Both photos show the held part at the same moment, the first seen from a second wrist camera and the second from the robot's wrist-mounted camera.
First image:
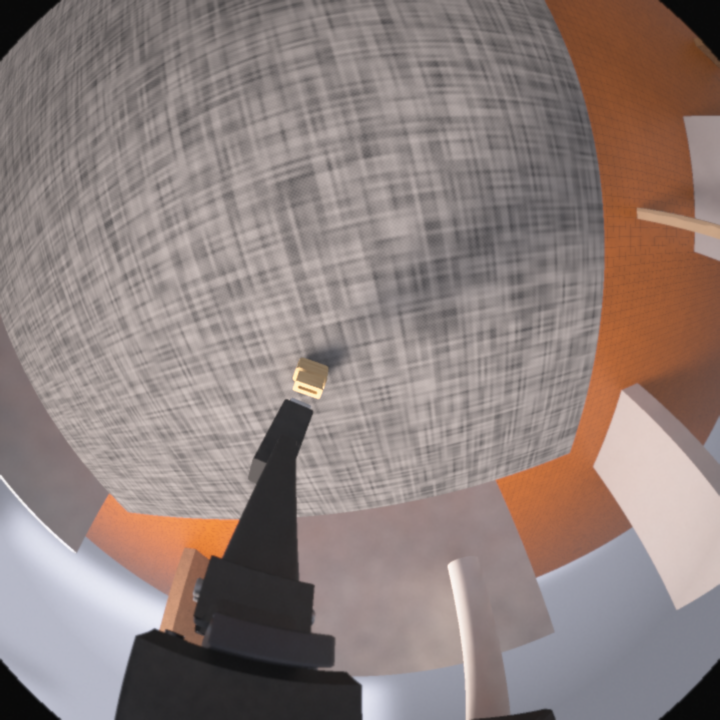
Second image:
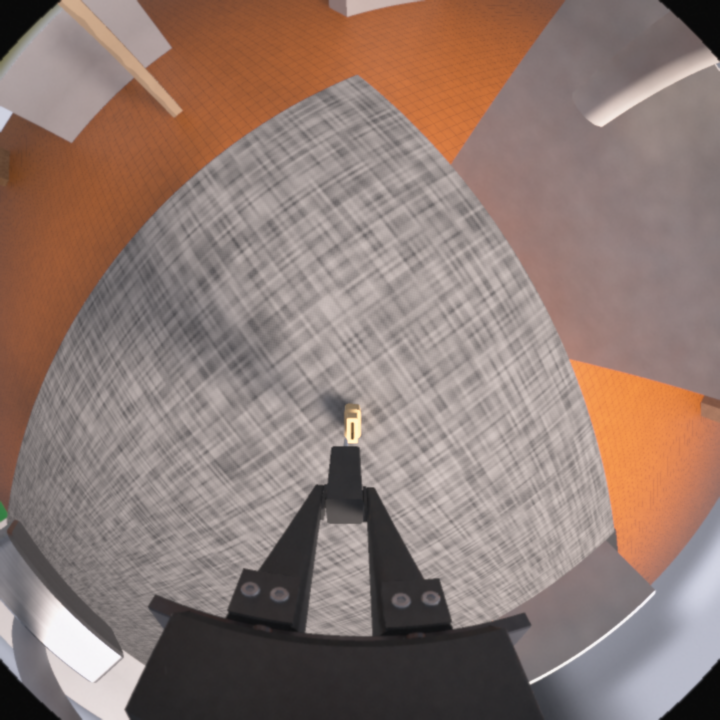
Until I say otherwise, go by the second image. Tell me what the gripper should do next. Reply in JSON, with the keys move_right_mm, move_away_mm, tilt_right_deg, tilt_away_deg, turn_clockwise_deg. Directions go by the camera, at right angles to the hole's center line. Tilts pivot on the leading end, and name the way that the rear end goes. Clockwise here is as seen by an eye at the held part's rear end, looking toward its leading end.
{"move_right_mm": 3.6, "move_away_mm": -2.8, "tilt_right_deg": -1, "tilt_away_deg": -7, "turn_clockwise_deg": 0}

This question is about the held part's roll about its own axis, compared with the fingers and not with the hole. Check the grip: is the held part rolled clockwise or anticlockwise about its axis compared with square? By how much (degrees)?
3 degrees anticlockwise
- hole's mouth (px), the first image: (307,390)
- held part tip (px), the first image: (301,402)
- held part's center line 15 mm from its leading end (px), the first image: (293,418)
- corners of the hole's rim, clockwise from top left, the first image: (298,384), (318,391), (316,394), (297,388)
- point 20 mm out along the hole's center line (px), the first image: (303,409)
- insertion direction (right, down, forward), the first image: [-0.03, -0.47, 0.88]
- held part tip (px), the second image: (345,447)
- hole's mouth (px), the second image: (352,431)
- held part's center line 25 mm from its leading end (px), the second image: (345,471)
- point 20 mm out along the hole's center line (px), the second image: (352,443)
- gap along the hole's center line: 19.6 mm
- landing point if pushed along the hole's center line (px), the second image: (346,434)
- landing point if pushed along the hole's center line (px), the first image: (305,384)

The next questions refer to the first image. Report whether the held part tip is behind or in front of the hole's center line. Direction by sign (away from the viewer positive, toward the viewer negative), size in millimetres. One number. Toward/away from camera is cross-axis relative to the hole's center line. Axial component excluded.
-4.0

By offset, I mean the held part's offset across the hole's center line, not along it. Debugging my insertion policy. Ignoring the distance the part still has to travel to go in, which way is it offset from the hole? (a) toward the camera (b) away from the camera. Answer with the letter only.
a

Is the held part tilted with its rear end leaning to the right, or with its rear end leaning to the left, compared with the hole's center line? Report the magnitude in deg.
7 degrees left

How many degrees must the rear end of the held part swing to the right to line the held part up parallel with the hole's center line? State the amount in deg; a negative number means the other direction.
+7
